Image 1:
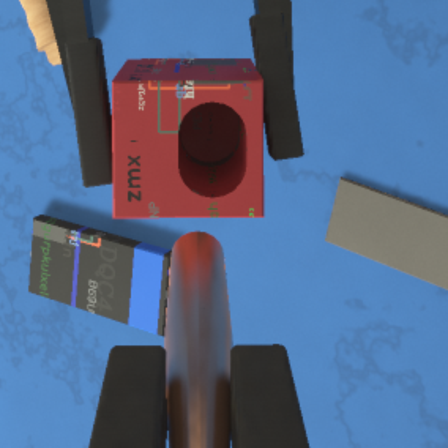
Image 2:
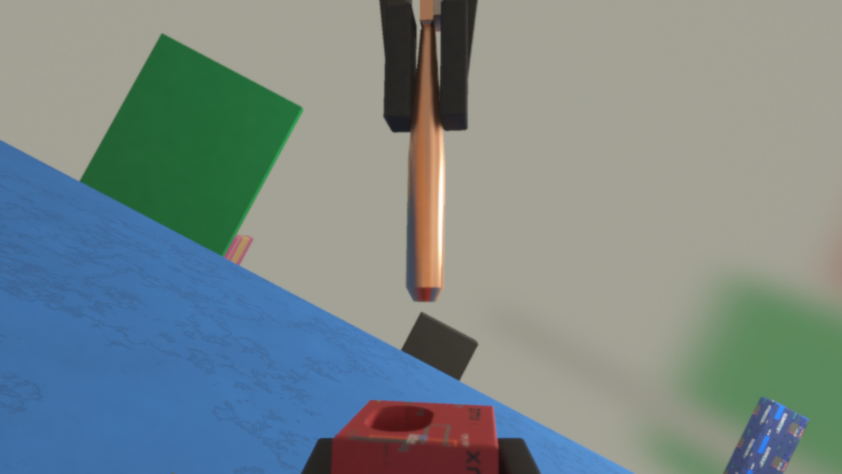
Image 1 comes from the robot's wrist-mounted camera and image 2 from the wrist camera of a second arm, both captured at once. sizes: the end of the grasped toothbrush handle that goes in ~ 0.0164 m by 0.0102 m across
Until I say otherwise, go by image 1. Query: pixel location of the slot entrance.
x=212, y=149

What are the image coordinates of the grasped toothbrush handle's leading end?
x=197, y=266

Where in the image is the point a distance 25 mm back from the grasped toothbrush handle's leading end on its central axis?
x=198, y=320

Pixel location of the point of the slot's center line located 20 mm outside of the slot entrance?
x=214, y=171

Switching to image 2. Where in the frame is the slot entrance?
x=400, y=417

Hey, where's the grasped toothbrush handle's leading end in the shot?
x=425, y=301

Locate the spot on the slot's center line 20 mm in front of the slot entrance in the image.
x=402, y=333

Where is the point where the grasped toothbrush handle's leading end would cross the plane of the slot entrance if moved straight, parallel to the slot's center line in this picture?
x=423, y=400

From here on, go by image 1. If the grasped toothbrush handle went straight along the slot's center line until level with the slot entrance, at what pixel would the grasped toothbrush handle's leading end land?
x=197, y=223

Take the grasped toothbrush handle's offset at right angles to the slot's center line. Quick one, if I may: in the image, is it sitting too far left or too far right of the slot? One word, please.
left

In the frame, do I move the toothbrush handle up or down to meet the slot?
up

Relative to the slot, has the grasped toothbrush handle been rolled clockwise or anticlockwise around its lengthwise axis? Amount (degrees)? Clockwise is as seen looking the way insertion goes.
0.0 degrees

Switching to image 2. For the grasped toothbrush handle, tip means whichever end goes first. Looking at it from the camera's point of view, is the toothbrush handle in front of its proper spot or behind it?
behind

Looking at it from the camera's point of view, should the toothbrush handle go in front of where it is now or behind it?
front
